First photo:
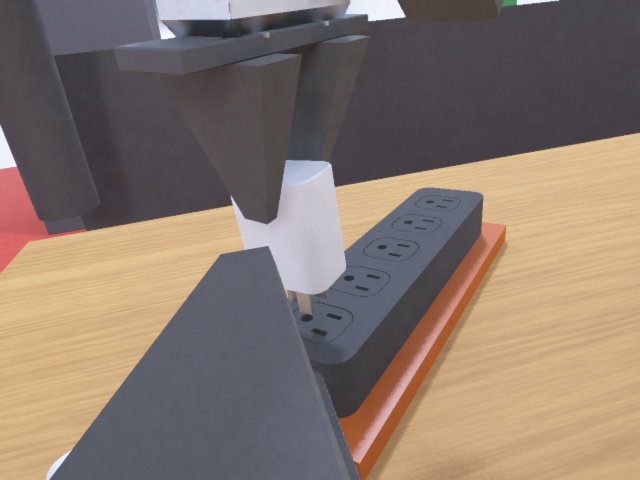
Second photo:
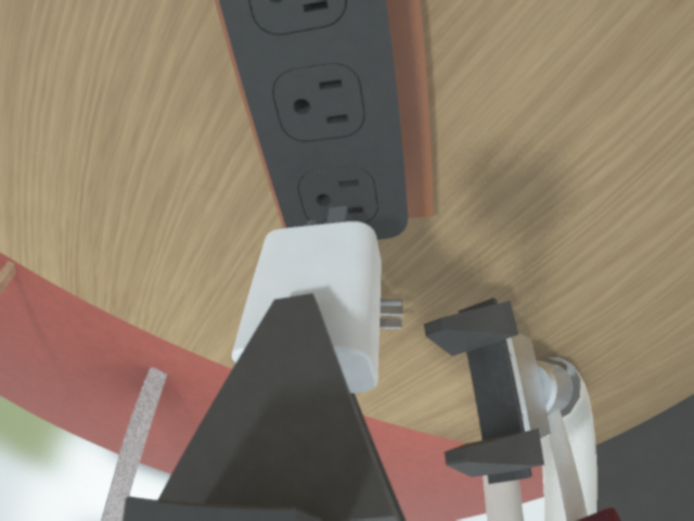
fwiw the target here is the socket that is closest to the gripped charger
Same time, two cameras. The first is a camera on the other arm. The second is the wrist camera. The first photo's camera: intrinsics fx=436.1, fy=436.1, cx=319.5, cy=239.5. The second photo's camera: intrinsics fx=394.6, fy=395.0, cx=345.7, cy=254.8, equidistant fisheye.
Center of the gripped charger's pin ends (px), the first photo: (305, 302)
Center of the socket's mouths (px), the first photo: (317, 321)
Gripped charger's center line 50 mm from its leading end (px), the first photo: (283, 198)
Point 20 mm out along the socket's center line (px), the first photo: (312, 283)
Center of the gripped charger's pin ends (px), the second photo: (328, 222)
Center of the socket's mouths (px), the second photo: (338, 198)
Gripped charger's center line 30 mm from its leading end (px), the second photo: (318, 285)
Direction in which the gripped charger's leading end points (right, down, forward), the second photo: [0.08, -0.72, 0.69]
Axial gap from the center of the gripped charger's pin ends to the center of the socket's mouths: 11 mm
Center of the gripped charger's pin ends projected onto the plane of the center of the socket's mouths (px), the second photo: (331, 205)
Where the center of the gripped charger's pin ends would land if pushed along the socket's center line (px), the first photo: (307, 322)
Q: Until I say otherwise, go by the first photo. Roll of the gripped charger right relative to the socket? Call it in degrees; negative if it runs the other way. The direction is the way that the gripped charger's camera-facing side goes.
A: 2
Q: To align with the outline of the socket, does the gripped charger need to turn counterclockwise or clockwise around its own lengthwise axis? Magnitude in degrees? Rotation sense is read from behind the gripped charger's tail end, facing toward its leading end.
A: Clockwise, 2 degrees
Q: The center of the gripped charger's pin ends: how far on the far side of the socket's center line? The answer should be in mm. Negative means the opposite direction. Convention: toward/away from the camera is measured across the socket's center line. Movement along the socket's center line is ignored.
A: 0
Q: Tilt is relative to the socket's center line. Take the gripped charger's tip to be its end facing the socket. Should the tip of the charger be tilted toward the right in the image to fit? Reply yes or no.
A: no
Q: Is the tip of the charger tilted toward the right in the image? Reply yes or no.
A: yes
